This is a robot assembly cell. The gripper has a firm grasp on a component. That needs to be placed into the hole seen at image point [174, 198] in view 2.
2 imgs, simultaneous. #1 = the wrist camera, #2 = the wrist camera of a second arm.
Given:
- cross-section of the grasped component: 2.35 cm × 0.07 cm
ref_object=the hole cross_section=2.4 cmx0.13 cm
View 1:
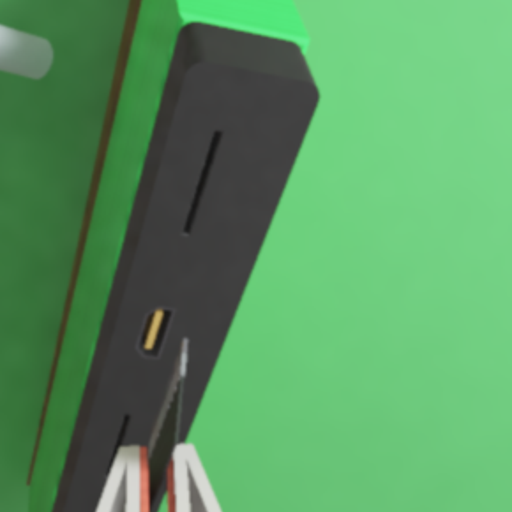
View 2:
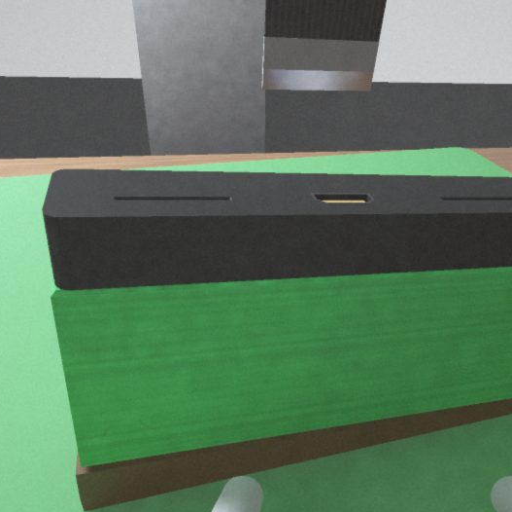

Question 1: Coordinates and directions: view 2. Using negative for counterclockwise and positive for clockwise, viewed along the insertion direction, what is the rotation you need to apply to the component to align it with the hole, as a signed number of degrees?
-2°
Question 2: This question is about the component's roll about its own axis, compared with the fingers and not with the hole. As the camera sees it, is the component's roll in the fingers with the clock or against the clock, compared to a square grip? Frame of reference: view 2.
with the clock
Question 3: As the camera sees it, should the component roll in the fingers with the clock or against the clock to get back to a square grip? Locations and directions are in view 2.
against the clock
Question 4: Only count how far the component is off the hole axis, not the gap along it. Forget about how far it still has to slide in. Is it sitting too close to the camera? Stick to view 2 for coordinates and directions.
No
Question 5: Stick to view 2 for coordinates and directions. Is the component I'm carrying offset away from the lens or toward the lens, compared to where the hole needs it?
It's offset away from the lens.
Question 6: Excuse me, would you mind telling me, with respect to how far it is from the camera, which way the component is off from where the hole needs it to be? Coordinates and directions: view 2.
Too far from the camera
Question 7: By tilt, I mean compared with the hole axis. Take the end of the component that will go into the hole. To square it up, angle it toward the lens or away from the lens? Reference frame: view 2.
Toward the lens
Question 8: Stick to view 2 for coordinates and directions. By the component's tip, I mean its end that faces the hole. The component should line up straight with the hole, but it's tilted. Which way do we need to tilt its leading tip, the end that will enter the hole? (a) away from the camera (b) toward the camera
b
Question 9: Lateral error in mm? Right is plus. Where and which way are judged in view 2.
28.7 mm
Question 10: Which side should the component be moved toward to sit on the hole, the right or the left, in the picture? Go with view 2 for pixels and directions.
left
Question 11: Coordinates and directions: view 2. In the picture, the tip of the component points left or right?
right
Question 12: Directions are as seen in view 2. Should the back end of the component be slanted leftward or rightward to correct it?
It should be slanted rightward.
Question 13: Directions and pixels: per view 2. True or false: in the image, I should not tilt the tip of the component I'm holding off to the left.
False
